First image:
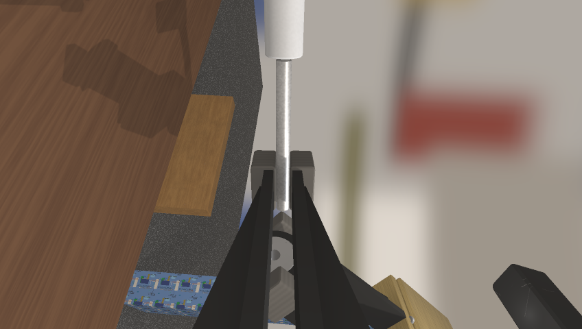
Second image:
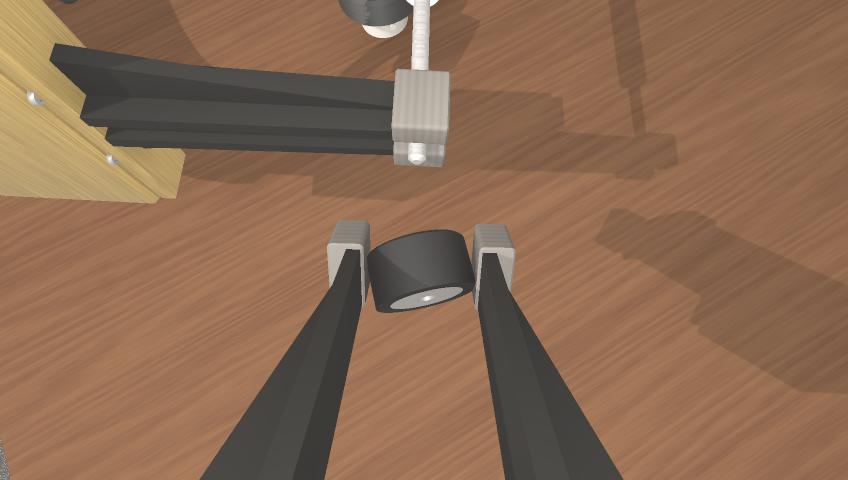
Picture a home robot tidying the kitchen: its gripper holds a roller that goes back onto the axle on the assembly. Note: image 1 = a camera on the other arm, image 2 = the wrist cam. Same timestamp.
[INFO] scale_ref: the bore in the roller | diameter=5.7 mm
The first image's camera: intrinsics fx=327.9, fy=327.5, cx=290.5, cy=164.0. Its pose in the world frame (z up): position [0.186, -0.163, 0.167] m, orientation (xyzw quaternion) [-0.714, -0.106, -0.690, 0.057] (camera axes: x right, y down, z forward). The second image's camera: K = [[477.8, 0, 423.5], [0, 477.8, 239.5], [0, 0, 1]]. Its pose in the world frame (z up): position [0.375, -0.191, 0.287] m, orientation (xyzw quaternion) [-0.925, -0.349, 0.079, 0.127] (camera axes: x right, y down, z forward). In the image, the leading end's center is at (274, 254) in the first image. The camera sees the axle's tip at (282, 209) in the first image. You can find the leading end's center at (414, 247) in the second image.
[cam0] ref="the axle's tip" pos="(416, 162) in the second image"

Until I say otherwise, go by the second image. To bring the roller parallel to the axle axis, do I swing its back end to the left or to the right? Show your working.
Leading end at (414, 247)
10 mm back along its center line: (422, 281)
If it were straight, that would be at (413, 281)
The difference has a component of 9.0 px to the right
At about 3.56 px/mm, that's 9.0 / 3.56 = 2.5 mm
Its back end leans asin(2.5 / 10) = 14° that way, so its leading end points to the left
So: Left

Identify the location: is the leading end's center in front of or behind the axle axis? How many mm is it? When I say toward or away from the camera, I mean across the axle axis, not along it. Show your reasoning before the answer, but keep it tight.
The second image: leading end at (414, 247), axle at (416, 162)
The first image: leading end at (274, 254), axle at (282, 209)
Let g be the gap along the axis, d the offset away from the second image's camera, and s the offset to the right in the second image
s ≈ 0.2 mm
In the second image it looks 24.3 mm out along the axis: 0.89 g + 0.46 d = 24.3
In the first image it looks -3.7 mm across the axis (right is positive): -1.0 d = -3.7
Solving: g = 25.4 mm, d = 3.7 mm
So: Behind, 3.7 mm

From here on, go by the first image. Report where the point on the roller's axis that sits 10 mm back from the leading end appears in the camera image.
(274, 266)

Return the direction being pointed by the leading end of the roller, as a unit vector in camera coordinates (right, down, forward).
[0.02, -0.75, -0.67]

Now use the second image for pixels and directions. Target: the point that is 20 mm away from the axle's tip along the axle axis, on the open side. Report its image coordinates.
(414, 225)

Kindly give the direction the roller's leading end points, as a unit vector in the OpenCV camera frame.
[-0.23, -0.93, 0.30]

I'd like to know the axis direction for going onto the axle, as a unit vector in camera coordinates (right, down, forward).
[0.02, -0.95, 0.31]

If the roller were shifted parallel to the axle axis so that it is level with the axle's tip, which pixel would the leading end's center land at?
(417, 168)

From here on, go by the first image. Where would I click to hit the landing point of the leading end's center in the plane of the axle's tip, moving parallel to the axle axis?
(273, 209)

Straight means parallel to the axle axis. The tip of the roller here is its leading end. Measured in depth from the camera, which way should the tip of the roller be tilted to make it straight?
Away from the camera

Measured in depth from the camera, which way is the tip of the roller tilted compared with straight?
Toward the camera
